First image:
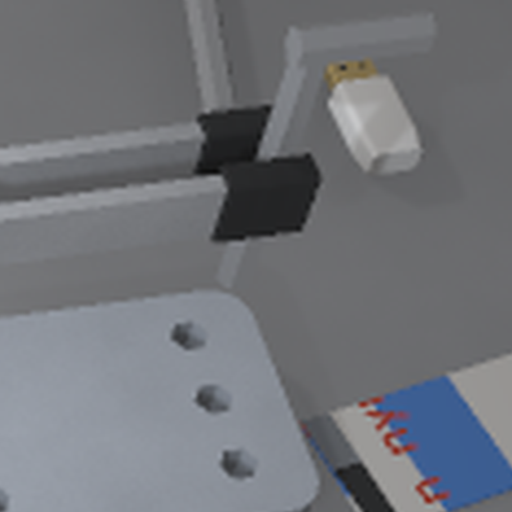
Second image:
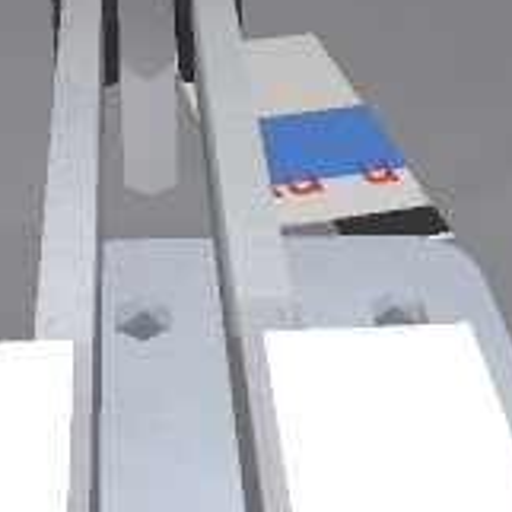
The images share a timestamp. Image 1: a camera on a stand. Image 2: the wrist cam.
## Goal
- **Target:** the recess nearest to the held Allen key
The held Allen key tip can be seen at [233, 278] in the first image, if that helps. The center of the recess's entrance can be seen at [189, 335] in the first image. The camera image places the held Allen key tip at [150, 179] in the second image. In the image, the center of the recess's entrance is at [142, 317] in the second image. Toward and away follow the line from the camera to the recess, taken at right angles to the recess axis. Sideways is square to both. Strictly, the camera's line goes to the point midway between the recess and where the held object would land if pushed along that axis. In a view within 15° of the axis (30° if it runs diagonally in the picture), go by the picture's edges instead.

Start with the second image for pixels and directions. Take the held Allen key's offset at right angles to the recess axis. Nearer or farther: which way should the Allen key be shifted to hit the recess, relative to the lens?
Nearer

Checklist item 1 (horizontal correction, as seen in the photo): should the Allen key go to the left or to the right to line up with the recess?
Left

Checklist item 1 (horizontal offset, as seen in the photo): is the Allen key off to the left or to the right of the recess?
Right

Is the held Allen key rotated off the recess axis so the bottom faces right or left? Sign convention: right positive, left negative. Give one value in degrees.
2

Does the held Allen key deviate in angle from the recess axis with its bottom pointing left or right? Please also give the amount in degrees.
Right, 2°
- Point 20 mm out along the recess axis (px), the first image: [210, 280]
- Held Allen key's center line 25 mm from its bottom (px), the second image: [146, 31]
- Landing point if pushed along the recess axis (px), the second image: [150, 293]
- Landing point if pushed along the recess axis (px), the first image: [211, 337]

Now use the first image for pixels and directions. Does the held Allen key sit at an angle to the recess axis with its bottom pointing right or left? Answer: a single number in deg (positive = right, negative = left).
1
